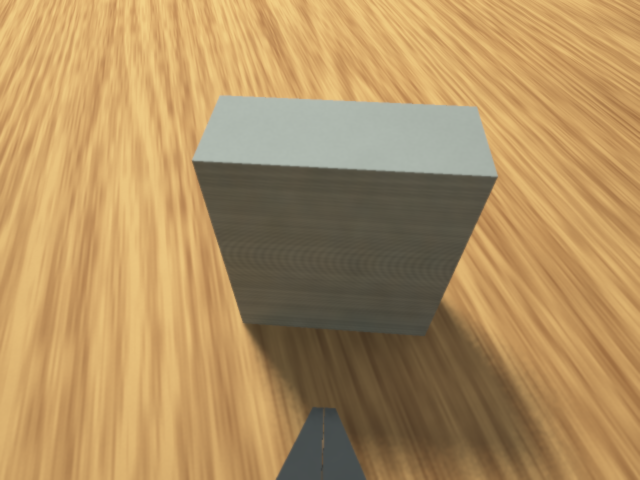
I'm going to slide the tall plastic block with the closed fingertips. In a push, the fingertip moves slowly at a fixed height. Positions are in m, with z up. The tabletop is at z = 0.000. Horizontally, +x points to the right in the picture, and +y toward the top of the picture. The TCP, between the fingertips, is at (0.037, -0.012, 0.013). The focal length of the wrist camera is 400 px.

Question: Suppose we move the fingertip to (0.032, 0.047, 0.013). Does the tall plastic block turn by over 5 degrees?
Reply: Yes.
